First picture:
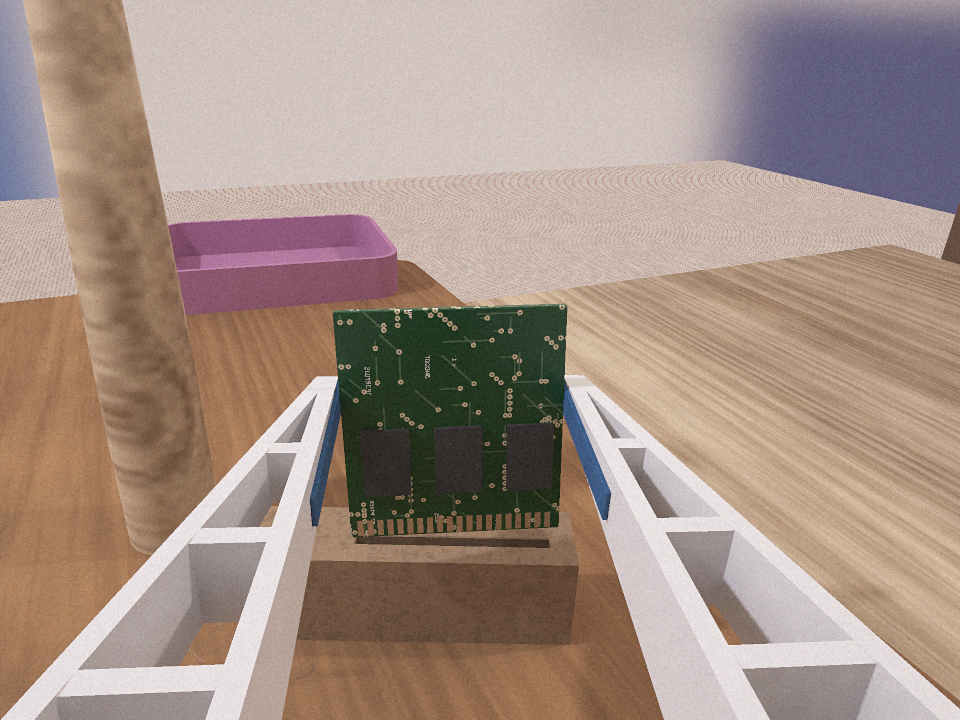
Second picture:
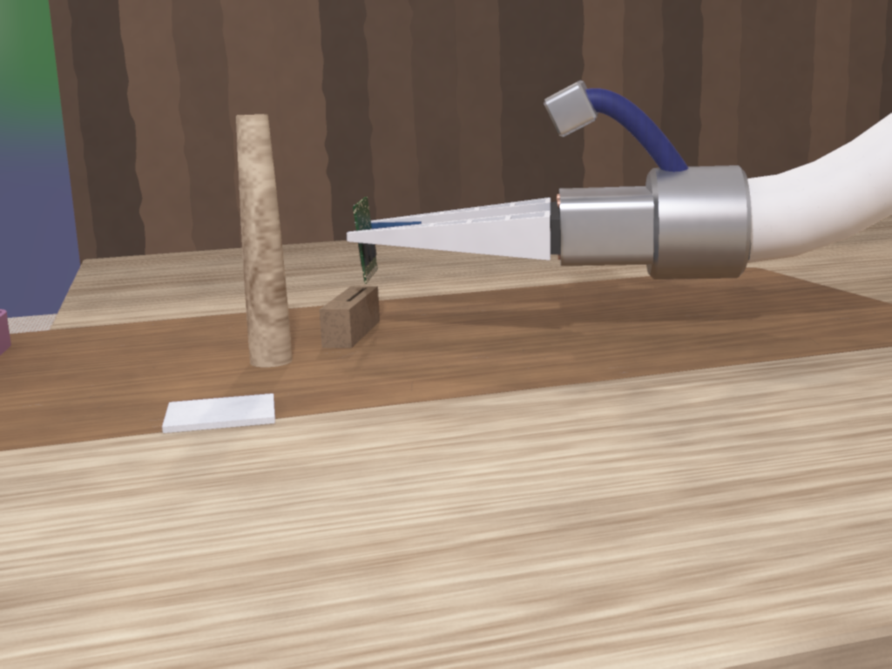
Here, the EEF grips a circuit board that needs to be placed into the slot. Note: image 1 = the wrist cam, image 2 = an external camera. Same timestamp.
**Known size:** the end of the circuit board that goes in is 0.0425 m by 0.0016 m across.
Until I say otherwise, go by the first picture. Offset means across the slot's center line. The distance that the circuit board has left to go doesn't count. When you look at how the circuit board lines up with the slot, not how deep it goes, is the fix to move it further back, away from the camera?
Yes
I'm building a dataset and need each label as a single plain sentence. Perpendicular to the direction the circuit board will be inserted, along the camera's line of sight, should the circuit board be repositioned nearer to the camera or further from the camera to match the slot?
It should be repositioned further from the camera.
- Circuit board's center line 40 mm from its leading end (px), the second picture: (362, 213)
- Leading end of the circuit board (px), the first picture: (455, 530)
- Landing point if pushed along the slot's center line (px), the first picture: (454, 571)
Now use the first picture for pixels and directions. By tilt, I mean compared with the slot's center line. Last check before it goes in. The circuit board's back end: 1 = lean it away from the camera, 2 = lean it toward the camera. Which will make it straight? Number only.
2
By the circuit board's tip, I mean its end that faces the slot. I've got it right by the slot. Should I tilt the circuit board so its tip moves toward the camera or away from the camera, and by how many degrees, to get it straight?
Tip away from the camera, 4.8°
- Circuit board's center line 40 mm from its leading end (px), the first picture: (452, 347)
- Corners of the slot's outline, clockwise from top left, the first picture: (356, 534), (548, 538), (550, 547), (354, 543)
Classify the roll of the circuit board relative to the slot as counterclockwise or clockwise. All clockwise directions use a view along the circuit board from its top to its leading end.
Counterclockwise
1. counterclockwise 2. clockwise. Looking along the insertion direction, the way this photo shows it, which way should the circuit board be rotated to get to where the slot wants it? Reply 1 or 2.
2
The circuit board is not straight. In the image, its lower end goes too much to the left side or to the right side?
right
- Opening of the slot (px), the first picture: (452, 541)
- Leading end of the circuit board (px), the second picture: (371, 276)
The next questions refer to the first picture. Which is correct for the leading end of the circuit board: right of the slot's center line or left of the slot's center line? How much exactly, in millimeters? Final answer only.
Right, 0.6 mm
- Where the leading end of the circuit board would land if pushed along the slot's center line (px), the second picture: (372, 293)
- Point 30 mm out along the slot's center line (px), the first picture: (455, 426)
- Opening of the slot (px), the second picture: (356, 294)
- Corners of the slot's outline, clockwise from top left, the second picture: (345, 301), (363, 287), (367, 287), (350, 301)
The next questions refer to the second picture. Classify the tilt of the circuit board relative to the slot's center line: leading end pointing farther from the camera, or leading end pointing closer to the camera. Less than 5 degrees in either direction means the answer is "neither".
neither
